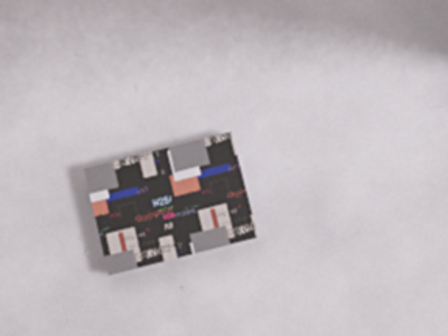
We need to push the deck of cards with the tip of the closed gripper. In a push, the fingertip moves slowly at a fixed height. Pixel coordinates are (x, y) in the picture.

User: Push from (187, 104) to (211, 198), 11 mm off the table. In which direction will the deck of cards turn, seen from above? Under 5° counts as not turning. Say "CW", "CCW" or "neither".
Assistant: CW
